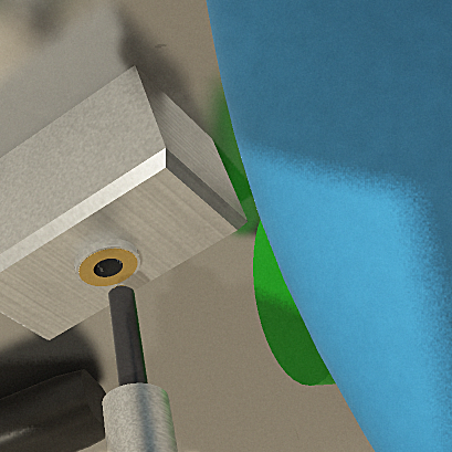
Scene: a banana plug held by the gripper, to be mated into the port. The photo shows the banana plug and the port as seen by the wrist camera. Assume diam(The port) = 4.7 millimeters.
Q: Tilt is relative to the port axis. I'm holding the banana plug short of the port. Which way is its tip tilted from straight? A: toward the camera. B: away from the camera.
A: B
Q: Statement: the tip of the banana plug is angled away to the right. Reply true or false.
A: true
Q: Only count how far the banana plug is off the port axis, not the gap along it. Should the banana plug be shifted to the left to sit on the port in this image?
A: Yes
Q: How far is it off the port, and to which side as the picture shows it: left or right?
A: 1.0 mm to the right
